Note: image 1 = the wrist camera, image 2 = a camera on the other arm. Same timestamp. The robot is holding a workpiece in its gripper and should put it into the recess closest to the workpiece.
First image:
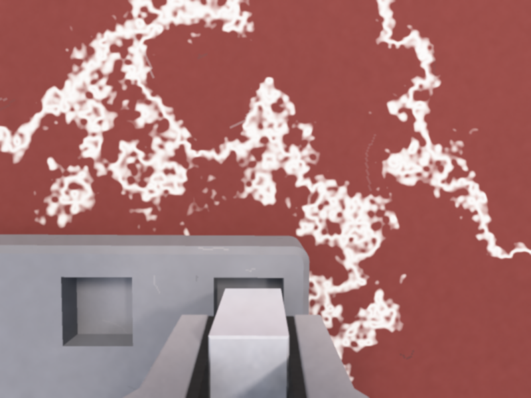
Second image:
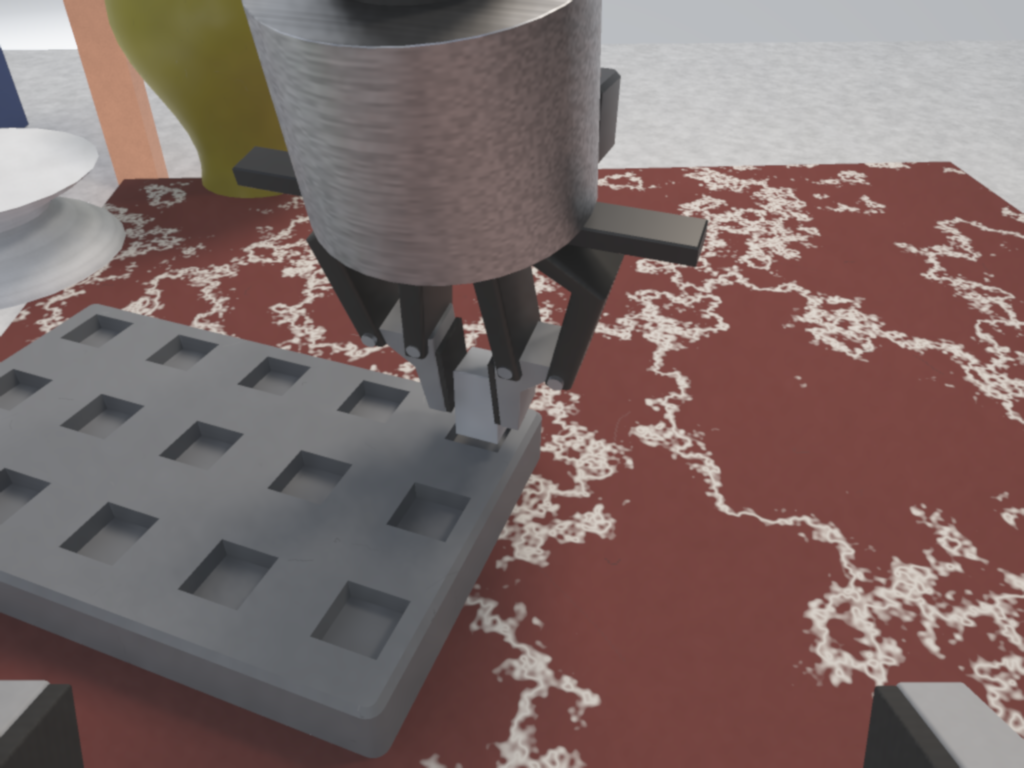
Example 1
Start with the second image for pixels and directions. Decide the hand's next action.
It's lined up and straight, so push it straight in.

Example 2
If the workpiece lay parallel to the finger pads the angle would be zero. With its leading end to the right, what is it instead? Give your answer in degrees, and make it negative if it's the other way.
0
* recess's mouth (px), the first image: (248, 312)
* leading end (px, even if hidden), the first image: (253, 314)
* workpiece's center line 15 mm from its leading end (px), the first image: (250, 343)
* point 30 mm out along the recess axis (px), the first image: (241, 382)
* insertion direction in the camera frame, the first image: [-0.01, -0.04, 1.00]
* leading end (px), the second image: (484, 426)
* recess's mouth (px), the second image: (481, 428)
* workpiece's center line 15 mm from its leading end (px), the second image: (484, 391)
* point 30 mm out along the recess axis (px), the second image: (480, 356)
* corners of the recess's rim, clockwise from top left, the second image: (466, 405), (517, 418), (497, 452), (444, 438)
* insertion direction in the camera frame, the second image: [-0.01, 0.80, 0.60]
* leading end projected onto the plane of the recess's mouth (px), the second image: (484, 429)
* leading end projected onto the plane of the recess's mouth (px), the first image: (253, 312)

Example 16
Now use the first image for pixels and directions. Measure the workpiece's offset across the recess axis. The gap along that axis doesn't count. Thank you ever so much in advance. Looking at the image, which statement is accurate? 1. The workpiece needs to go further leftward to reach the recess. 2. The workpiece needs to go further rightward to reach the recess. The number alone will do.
1

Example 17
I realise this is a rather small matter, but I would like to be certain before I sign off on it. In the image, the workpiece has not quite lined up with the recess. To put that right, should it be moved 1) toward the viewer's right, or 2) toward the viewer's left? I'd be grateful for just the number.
2

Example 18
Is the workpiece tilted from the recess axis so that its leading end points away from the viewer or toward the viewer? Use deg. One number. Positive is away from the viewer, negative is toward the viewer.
0

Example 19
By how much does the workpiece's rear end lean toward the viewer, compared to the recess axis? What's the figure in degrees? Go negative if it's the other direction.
0
